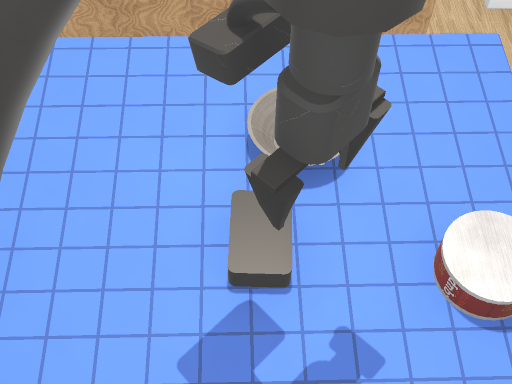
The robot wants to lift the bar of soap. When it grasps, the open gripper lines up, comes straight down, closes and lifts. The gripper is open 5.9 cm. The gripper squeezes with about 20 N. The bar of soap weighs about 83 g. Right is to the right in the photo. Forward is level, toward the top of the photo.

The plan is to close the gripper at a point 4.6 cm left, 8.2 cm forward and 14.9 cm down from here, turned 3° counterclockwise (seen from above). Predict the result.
It slips out as the fingers close.
